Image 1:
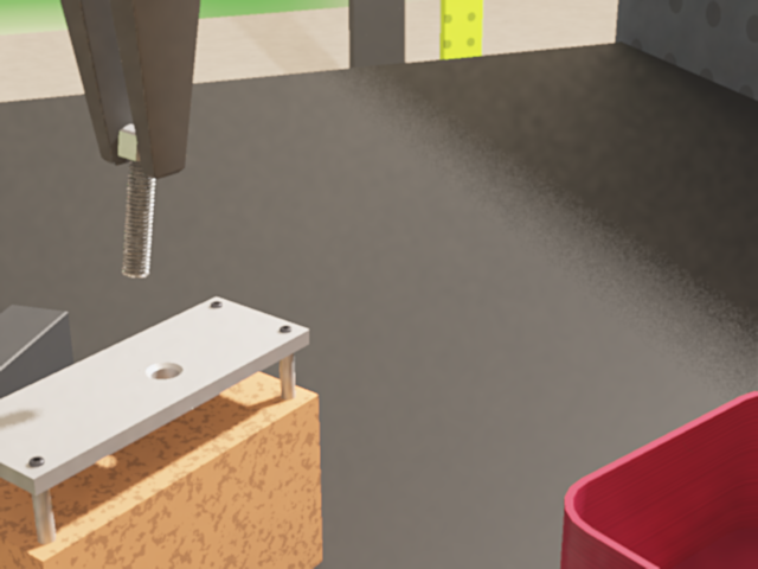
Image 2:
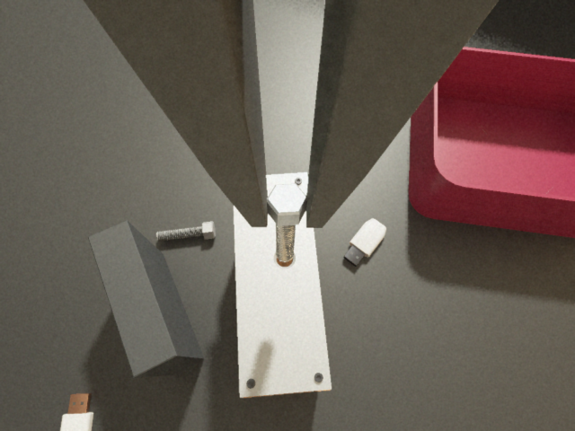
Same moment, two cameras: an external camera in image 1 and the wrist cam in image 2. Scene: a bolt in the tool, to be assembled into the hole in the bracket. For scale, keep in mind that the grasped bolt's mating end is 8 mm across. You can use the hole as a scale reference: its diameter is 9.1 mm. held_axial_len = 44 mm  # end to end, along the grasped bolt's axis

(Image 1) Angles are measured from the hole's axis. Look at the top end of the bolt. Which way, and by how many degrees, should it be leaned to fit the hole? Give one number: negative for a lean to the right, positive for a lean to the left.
+8°
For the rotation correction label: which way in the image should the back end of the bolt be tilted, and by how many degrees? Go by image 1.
Left, 8°
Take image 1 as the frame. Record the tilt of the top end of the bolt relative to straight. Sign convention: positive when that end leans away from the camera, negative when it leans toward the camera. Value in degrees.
5°
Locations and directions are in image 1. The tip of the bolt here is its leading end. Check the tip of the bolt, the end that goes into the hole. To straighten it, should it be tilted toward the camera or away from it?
Away from it
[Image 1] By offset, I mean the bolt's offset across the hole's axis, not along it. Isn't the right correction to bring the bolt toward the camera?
No
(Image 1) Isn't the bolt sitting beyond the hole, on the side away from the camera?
No
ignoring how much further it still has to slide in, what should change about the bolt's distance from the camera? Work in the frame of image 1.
make it farther
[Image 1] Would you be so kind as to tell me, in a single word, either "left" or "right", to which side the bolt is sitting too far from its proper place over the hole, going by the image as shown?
left
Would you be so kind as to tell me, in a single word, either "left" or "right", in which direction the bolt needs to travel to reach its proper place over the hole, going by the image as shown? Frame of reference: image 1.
right
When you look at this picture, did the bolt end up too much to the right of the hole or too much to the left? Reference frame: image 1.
left
